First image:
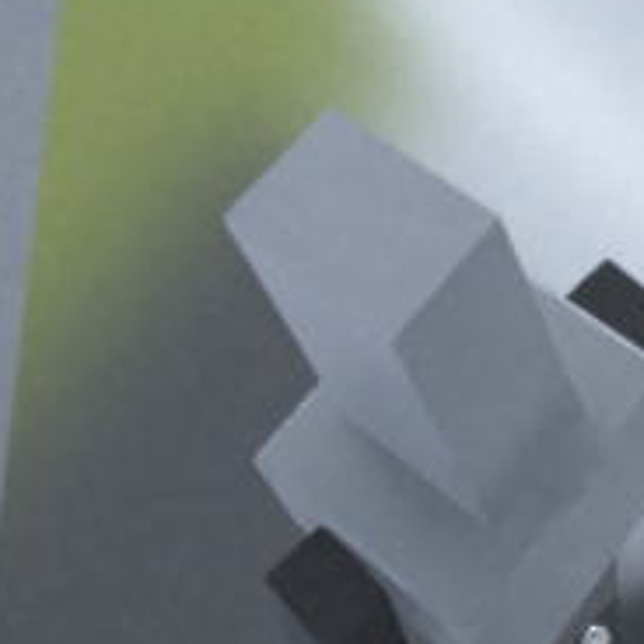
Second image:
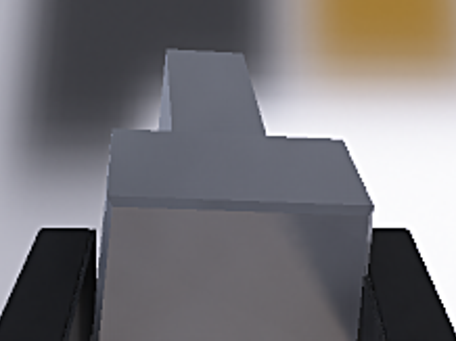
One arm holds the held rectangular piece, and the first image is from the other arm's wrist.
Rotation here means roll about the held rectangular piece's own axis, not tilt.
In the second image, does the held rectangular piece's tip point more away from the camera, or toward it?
Away

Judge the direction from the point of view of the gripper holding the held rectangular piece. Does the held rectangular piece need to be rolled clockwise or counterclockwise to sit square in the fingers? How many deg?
Counterclockwise, 6°

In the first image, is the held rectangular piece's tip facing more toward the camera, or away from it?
Toward
